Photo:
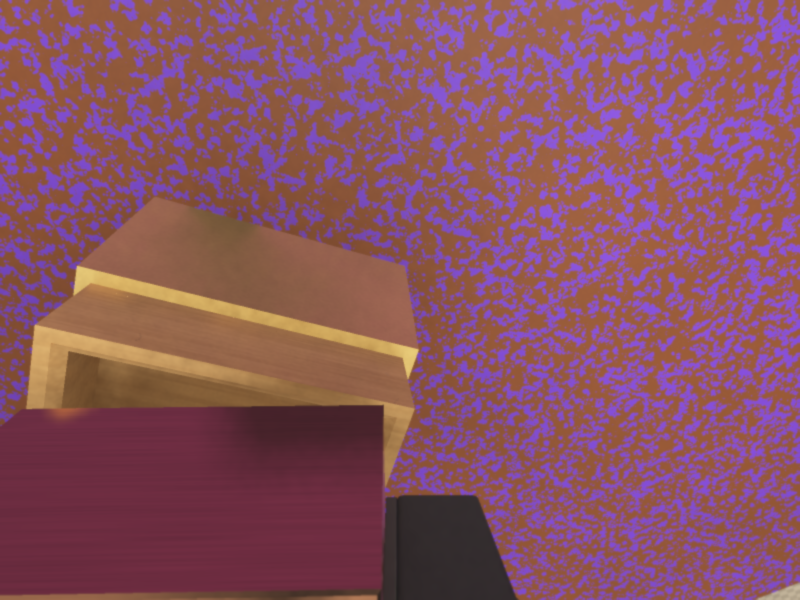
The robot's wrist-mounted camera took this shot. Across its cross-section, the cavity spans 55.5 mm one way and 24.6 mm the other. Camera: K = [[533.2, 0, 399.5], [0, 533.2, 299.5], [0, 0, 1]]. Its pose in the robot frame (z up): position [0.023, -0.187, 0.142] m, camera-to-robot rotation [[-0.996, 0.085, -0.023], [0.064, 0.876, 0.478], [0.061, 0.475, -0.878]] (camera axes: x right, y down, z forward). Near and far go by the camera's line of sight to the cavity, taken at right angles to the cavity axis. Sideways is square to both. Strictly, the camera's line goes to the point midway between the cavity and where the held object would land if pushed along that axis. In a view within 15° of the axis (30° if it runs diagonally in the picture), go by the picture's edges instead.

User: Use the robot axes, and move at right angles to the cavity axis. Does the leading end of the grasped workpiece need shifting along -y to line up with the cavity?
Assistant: No
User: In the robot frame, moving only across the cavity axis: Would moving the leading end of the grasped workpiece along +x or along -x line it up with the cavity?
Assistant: +x
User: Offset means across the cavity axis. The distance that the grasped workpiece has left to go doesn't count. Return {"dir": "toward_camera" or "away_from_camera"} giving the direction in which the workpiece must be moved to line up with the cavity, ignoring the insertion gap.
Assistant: {"dir": "away_from_camera"}
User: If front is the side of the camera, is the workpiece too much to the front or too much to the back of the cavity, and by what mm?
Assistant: Too much to the front, 7.7 mm.
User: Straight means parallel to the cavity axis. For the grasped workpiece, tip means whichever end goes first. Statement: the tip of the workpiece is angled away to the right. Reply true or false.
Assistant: true
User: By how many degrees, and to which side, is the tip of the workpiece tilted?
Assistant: 4.8° to the right
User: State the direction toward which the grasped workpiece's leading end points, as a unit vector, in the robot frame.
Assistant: [-0.03, 0.15, -0.99]
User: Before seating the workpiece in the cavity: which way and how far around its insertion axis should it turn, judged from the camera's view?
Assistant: clockwise 17.7°
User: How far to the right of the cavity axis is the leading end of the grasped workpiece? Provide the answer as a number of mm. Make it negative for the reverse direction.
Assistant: 0.1
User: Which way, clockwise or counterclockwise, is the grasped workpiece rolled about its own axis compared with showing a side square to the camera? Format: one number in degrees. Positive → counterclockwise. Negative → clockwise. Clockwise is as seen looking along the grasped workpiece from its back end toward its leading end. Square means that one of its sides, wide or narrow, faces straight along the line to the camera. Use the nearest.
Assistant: 27.7
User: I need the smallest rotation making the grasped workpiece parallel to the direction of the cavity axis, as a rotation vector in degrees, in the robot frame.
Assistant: [-1, -5, -1]
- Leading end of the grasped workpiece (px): [213, 466]
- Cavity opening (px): [218, 449]
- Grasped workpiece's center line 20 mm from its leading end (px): [161, 573]
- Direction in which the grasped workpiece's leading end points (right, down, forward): [-0.02, -0.34, 0.94]
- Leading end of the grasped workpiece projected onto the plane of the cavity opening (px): [231, 415]
